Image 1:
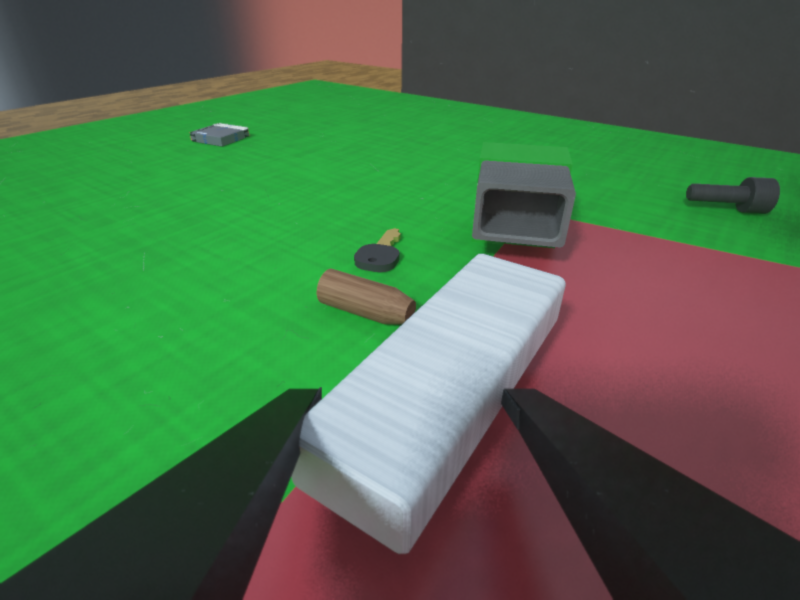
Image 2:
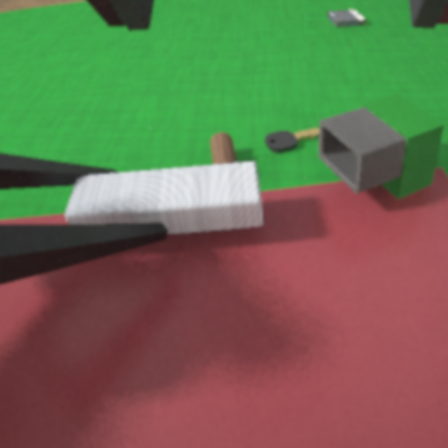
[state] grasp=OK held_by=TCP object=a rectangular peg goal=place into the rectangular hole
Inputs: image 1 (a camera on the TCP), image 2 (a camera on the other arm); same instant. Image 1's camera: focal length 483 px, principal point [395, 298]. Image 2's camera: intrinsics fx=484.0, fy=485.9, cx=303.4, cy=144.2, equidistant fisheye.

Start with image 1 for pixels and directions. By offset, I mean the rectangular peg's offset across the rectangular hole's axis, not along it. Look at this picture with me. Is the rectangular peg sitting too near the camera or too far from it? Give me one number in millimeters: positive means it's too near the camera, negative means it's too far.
-6.4 mm
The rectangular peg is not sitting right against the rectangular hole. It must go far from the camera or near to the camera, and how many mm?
Near to the camera, by 6.4 mm.
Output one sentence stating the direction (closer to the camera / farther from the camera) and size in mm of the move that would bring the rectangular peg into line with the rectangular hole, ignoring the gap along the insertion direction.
Move it 6.4 mm closer to the camera.
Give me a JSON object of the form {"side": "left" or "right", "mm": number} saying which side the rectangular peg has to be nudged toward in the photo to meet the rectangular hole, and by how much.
{"side": "right", "mm": 2.1}
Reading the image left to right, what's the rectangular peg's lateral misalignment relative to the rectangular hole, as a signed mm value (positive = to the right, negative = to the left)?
-2.1 mm
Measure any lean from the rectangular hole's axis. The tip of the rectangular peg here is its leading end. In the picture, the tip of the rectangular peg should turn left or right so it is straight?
left
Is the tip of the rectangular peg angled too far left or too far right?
Too far right
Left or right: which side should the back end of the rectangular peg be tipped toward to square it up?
Right
